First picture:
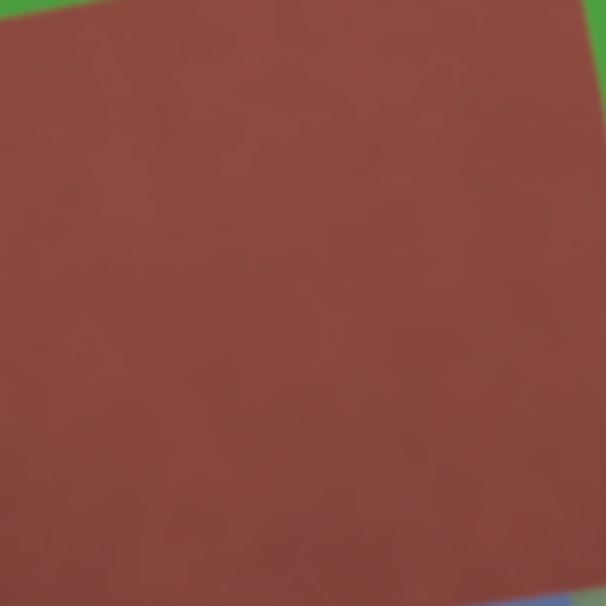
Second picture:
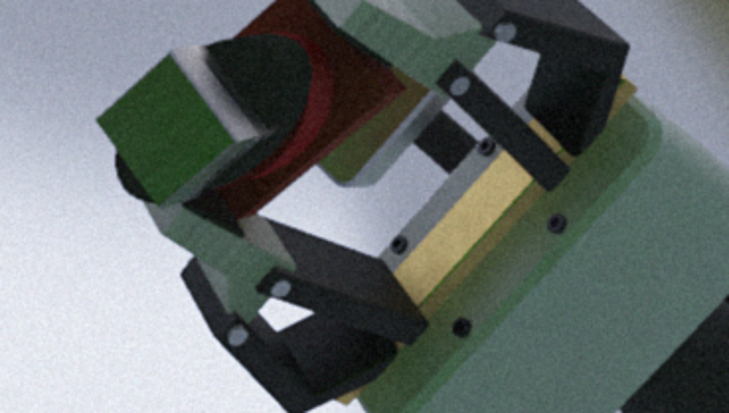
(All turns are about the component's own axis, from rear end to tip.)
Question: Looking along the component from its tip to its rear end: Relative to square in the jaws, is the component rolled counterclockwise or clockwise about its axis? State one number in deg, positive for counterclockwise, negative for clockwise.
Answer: -10
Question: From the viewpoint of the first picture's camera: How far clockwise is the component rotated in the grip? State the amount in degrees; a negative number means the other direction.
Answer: -10
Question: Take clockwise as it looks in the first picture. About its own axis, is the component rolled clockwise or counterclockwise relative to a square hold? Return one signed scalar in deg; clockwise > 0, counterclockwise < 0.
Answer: -10
